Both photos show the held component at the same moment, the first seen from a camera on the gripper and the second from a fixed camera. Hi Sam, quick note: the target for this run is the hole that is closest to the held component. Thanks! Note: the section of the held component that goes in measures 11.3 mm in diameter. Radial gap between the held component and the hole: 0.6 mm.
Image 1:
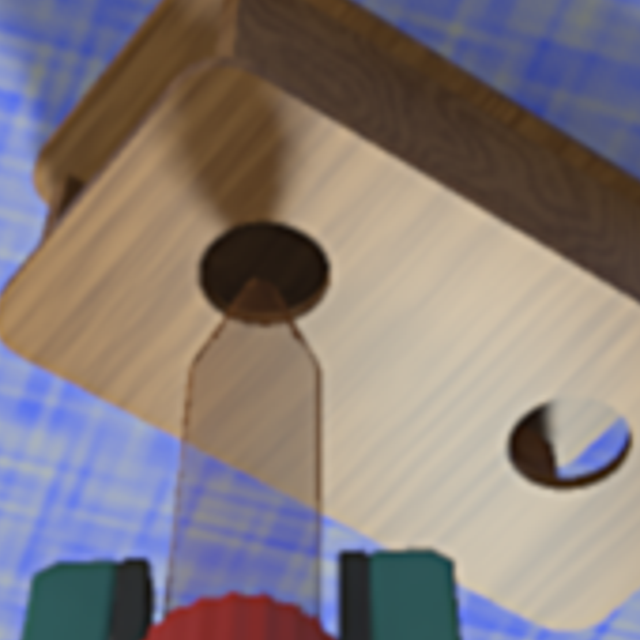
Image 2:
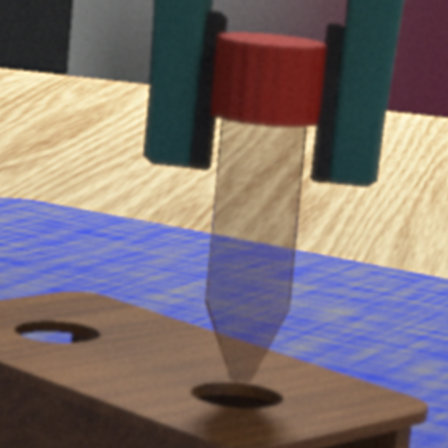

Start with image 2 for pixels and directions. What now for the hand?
It's lined up and straight, so push it straight in.
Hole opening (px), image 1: x=264, y=274
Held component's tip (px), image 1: x=260, y=291
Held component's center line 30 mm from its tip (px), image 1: x=243, y=598
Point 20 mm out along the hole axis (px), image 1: x=254, y=457
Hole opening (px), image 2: x=237, y=395
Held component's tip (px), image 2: x=240, y=379
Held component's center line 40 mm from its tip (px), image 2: x=268, y=79
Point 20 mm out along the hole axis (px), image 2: x=250, y=246
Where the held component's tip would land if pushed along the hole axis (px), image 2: x=239, y=395
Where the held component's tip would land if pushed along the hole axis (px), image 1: x=261, y=274
